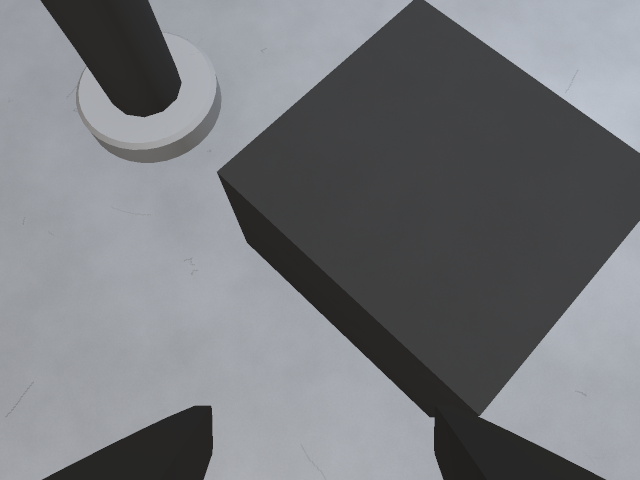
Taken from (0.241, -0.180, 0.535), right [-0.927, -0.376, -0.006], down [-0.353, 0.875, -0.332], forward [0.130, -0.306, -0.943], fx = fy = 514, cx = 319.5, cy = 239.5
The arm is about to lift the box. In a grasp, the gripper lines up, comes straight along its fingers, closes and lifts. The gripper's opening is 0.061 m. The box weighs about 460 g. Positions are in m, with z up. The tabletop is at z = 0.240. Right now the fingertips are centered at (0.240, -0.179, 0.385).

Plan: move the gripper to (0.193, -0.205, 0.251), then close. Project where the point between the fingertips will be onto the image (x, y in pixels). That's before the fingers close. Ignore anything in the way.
(426, 411)

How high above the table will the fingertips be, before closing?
0.011 m

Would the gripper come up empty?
Yes.

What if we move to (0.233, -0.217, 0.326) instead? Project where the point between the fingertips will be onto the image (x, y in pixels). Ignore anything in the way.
(374, 339)

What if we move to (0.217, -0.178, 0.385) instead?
(401, 462)

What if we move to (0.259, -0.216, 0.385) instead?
(311, 279)

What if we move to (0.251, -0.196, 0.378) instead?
(310, 357)

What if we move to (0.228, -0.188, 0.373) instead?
(373, 412)

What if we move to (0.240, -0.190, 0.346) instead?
(335, 393)

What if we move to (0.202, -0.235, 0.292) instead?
(444, 338)

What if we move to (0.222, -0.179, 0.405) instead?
(397, 461)
